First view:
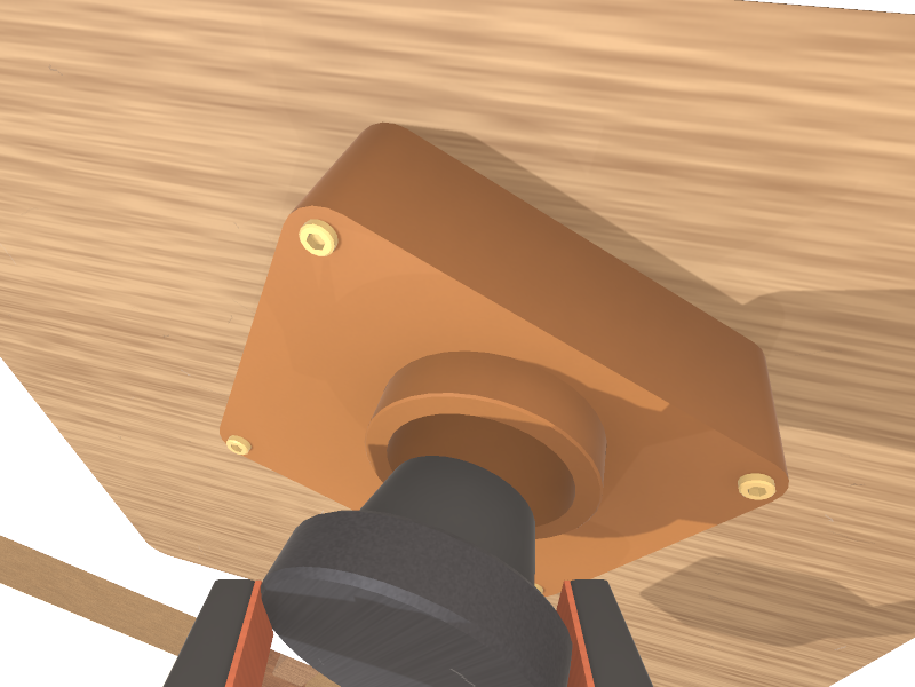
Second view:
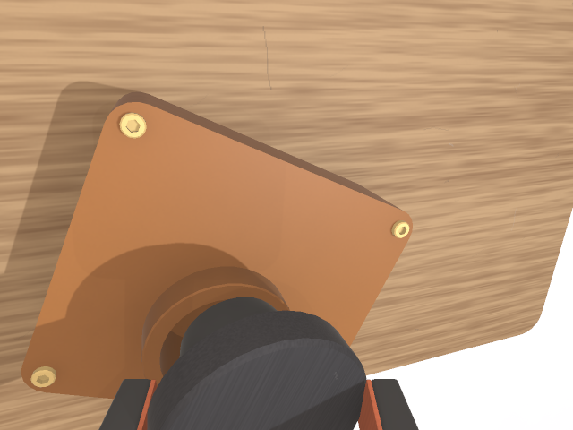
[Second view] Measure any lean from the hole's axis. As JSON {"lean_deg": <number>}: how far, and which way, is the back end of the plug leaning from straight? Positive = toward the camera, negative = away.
{"lean_deg": -5}

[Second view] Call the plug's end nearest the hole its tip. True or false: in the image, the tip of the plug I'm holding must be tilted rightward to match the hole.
True

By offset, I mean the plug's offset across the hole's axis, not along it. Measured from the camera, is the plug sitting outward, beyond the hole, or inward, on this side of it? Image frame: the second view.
Inward

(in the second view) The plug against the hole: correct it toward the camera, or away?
away

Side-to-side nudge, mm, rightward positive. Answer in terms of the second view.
-3.0 mm

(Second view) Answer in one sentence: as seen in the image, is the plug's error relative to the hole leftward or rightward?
Its error is rightward.
